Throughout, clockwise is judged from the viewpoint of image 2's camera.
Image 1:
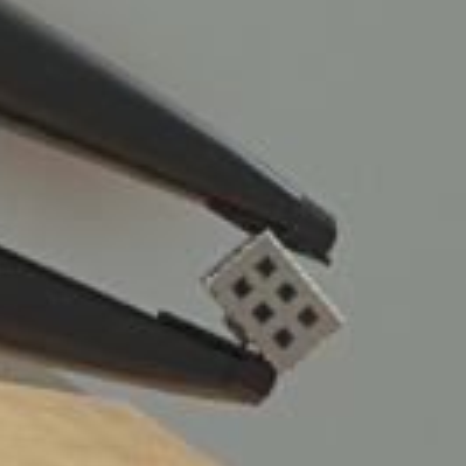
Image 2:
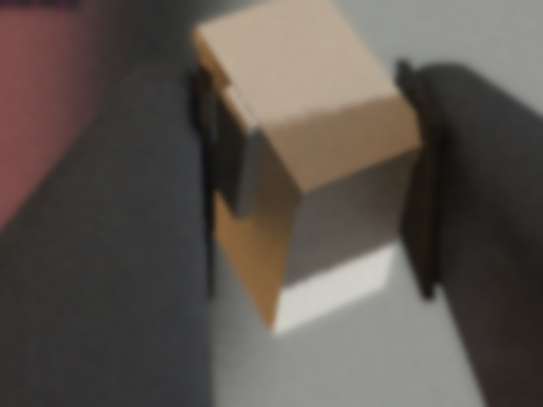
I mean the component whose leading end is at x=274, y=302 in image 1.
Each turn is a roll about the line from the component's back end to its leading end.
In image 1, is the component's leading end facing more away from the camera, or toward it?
toward
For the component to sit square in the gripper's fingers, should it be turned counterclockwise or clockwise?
clockwise
